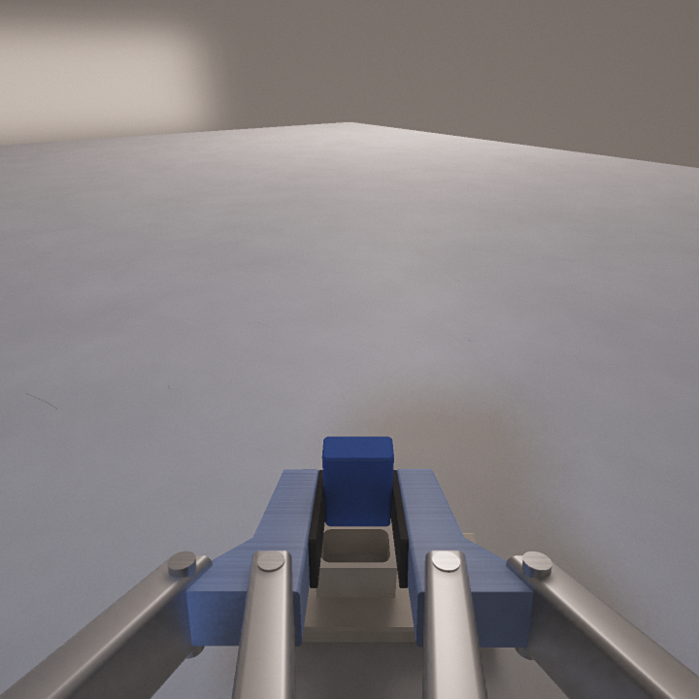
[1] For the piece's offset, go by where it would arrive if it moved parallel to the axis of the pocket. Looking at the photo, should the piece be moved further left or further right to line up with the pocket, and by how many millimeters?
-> Further left, 0.7 mm
